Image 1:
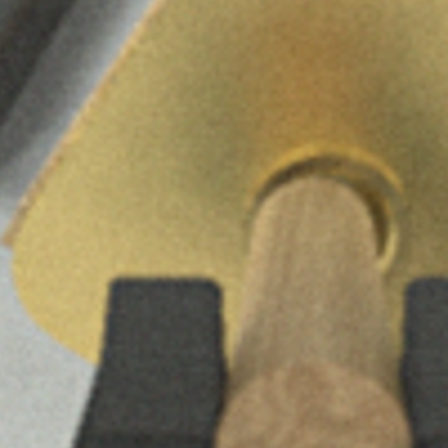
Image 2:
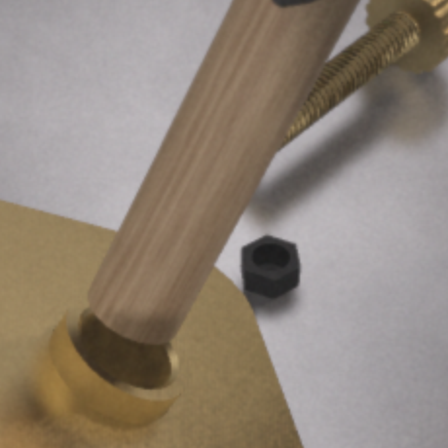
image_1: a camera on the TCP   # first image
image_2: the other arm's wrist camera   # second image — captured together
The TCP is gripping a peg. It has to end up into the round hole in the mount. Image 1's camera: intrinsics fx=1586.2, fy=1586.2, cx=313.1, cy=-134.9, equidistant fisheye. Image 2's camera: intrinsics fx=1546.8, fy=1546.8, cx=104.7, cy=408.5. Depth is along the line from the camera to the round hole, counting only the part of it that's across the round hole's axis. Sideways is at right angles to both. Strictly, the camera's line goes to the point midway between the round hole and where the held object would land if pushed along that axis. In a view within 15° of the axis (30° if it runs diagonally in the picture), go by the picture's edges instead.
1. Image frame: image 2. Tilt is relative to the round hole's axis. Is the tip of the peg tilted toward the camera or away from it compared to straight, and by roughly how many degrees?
Toward the camera, 3°
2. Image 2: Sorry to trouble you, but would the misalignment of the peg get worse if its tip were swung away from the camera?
No
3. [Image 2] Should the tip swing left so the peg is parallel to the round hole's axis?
yes
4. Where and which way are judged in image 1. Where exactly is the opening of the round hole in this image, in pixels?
(328, 234)
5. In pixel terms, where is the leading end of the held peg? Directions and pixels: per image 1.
(313, 235)
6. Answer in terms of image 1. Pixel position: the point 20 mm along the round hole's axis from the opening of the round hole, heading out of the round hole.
(329, 299)
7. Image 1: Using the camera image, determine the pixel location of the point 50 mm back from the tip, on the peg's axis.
(313, 363)
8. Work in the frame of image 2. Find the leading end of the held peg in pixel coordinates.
(132, 311)
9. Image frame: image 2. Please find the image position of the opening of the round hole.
(129, 345)
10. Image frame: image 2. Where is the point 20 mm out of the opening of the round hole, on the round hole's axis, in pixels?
(204, 244)
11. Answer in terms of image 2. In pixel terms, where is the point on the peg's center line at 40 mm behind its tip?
(265, 57)
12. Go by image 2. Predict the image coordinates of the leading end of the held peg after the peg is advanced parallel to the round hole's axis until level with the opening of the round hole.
(113, 338)
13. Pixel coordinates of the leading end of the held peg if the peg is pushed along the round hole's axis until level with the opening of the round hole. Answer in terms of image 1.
(313, 219)
